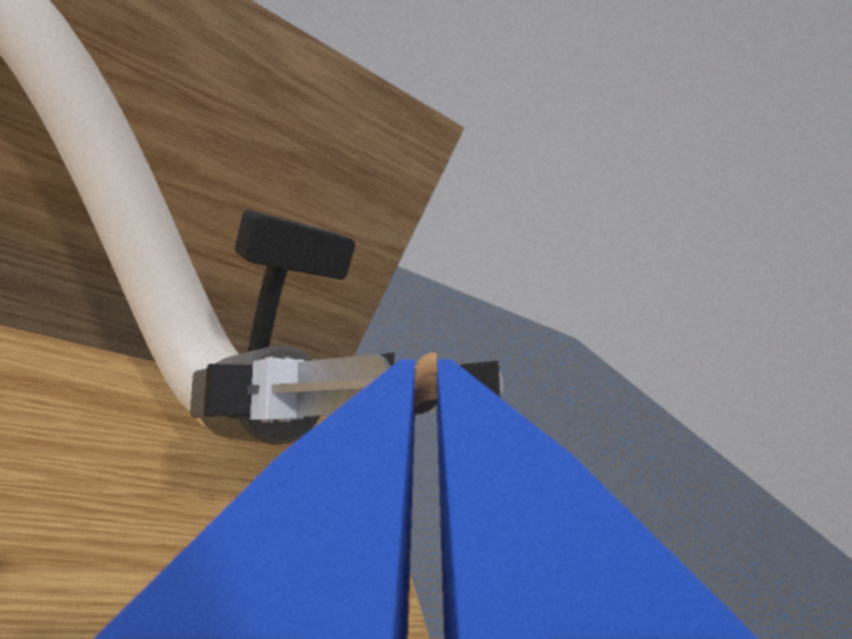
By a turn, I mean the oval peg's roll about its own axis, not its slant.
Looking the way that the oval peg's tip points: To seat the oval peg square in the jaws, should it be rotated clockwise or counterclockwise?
Clockwise

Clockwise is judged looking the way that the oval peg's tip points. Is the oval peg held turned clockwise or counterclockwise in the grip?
Counterclockwise

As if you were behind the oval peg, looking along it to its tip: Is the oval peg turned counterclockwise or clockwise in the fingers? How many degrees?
Counterclockwise, 32°
